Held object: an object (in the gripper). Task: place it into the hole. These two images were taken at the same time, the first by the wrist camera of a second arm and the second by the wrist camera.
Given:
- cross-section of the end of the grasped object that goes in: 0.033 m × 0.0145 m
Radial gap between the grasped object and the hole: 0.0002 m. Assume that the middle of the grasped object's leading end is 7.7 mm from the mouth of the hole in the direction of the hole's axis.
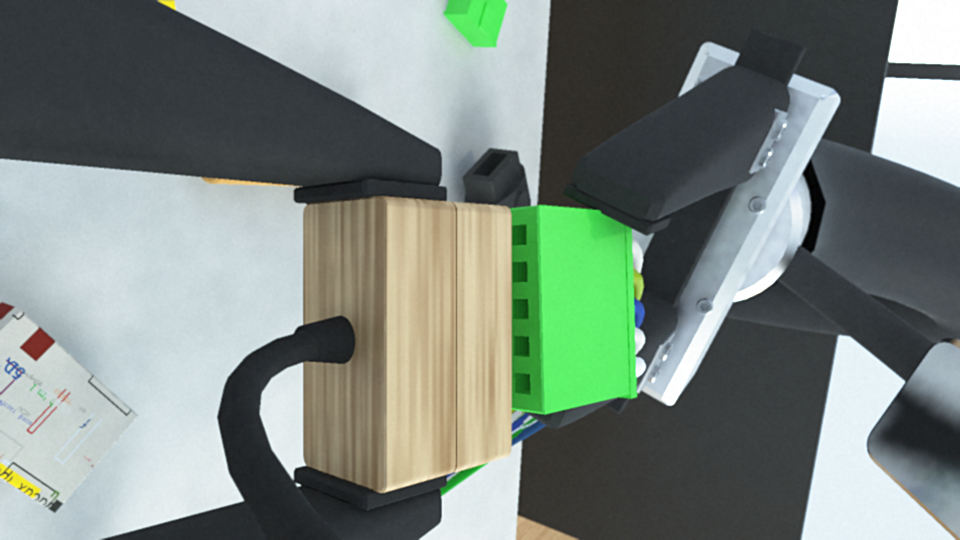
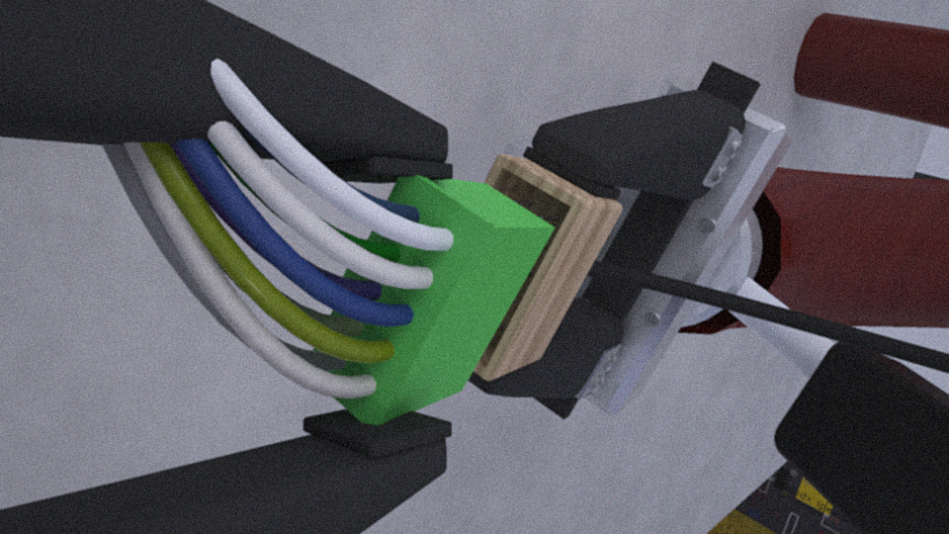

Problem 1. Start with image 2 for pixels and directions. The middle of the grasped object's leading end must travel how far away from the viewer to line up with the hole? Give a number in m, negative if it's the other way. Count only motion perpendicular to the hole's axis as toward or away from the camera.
-0.0006
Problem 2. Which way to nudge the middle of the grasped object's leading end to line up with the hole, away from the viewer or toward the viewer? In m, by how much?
Toward, 0.0006 m
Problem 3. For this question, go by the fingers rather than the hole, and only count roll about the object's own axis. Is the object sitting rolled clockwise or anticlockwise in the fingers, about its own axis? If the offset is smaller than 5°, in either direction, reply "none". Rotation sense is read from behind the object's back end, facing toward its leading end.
Clockwise
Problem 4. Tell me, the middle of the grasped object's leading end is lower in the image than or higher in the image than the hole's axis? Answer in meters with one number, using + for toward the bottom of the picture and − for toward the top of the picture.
0.0030
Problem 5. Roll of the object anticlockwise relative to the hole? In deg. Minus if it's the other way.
-2
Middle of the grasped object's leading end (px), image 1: (506, 308)
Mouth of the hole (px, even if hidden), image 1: (468, 328)
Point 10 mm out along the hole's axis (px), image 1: (510, 324)
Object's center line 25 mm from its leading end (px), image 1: (595, 302)
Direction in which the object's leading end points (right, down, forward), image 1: [-0.69, 0.00, -0.72]
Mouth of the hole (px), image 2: (494, 268)
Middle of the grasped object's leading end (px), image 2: (474, 288)
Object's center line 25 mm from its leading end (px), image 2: (394, 301)
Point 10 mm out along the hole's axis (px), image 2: (468, 271)
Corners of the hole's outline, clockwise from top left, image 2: (502, 167), (571, 206), (485, 367), (424, 324)
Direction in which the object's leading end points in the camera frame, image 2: [0.44, -0.04, 0.90]
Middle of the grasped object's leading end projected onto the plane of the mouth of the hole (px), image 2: (493, 285)
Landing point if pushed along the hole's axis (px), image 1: (474, 311)
